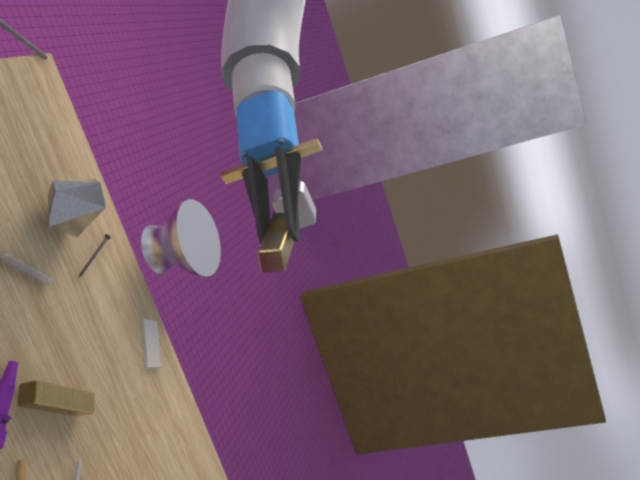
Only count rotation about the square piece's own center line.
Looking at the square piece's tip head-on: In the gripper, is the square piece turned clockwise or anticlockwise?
clockwise
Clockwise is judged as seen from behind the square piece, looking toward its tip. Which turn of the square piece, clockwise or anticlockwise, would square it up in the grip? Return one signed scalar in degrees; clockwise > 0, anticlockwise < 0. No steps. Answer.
13
